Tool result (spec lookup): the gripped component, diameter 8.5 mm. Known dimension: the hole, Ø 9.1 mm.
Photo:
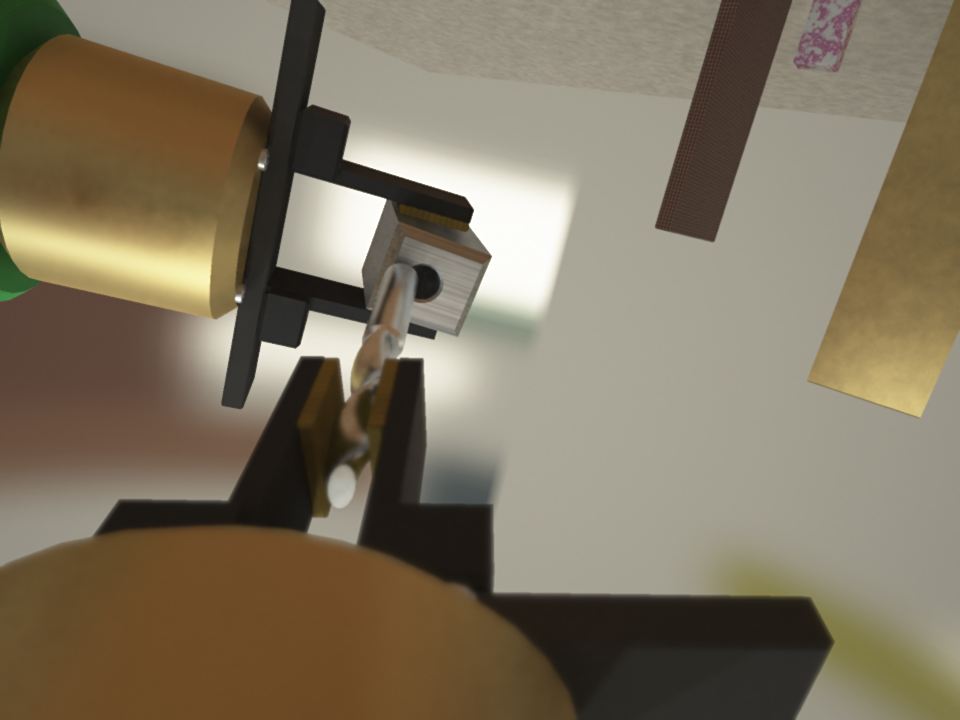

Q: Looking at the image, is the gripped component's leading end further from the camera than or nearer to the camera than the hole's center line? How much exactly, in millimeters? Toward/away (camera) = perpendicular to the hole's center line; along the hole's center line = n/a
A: nearer, 3.5 mm
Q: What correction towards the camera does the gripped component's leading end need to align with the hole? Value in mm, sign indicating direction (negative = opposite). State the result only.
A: -3.5
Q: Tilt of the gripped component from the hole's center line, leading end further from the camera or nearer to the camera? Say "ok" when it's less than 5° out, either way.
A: ok
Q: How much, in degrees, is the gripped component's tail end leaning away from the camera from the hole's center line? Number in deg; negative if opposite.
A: 1
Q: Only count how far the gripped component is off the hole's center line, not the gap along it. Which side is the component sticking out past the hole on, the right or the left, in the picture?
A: left
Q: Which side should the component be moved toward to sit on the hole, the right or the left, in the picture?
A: right
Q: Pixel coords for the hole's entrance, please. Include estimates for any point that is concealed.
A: (422, 283)
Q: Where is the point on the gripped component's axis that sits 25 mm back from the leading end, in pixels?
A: (388, 324)
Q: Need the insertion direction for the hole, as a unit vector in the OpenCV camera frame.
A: [-0.21, -0.45, 0.87]
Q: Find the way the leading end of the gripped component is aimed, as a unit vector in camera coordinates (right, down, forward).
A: [0.00, -0.52, 0.85]
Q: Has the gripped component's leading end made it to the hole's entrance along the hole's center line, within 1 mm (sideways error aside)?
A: yes
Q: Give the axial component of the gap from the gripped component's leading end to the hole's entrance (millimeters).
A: 0.9 mm
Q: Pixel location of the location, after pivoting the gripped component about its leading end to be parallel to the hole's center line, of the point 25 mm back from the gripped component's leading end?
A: (412, 315)
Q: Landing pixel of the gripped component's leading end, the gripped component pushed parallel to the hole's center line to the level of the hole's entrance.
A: (401, 276)
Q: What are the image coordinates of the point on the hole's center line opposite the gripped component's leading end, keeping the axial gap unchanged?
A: (423, 284)
